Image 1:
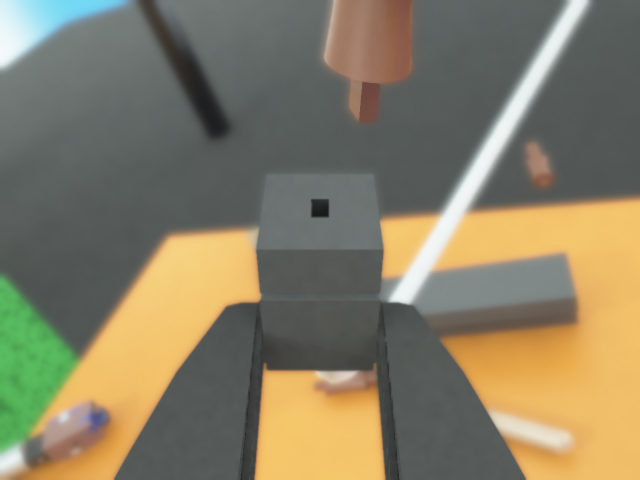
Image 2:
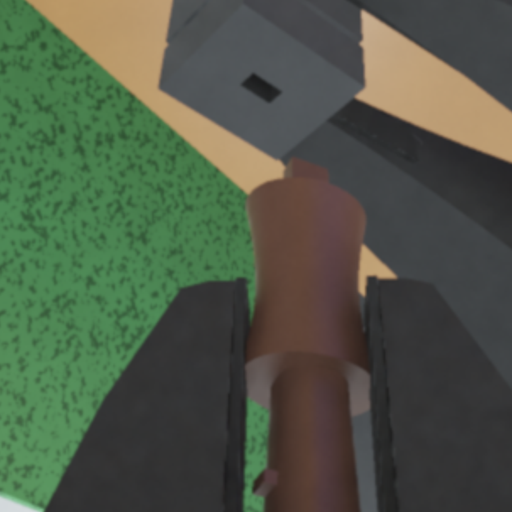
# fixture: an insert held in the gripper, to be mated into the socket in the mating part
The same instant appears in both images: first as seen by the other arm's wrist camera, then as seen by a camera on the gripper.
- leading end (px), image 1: [362, 114]
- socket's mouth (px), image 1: [320, 208]
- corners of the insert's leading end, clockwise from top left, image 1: [348, 108], [365, 106], [376, 121], [358, 123]
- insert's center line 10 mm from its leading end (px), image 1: [370, 26]
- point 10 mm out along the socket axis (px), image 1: [320, 141]
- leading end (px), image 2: [305, 169]
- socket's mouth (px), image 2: [261, 88]
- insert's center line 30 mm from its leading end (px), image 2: [310, 429]
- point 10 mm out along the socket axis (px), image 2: [258, 150]
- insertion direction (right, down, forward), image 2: [0.02, -0.72, 0.70]
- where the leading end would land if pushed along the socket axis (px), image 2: [306, 74]
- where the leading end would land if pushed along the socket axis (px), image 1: [357, 219]

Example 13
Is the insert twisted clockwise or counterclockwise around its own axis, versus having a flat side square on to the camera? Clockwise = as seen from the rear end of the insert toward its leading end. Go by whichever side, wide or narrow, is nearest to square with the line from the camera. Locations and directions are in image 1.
counterclockwise

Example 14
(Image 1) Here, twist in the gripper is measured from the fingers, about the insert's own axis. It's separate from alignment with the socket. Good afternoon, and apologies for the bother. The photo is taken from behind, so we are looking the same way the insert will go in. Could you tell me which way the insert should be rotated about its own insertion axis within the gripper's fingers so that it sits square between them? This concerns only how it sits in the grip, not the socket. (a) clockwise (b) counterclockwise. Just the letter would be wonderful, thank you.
b

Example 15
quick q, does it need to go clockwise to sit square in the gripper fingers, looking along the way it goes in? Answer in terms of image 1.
no

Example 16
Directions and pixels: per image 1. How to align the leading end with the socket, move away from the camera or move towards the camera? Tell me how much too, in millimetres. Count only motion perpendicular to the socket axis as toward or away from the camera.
away, 2 mm

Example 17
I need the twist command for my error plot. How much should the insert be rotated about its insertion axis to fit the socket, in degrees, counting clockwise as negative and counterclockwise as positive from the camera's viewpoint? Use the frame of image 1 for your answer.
-14°

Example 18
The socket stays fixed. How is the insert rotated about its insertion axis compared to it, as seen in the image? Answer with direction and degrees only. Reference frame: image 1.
counterclockwise 14 degrees

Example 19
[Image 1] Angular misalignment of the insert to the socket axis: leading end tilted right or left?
left

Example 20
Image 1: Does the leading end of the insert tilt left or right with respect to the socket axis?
left
